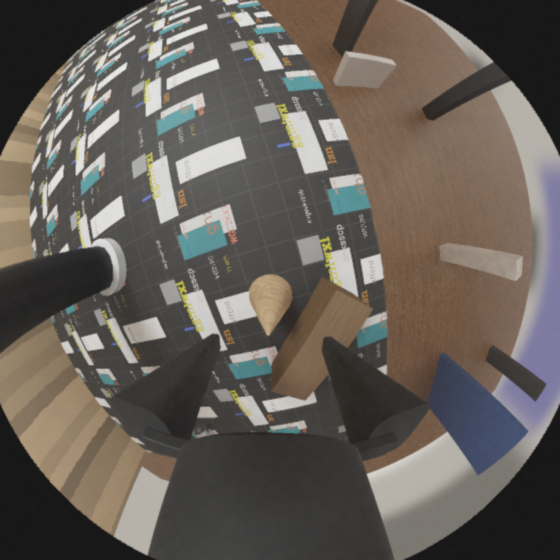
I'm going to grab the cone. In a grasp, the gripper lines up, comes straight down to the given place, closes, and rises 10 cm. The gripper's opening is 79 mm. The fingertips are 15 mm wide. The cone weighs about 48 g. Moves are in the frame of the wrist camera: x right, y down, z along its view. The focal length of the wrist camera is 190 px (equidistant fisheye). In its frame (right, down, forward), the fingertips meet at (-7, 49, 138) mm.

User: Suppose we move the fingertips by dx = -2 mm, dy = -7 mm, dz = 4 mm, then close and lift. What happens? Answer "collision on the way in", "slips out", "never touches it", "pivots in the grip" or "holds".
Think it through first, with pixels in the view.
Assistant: Open fingertips: (219, 331) and (319, 334)
Their height above the table: 99 mm
Way in: clear.
Between the pads: nothing. They close 3 mm short of it.
Answer: never touches it
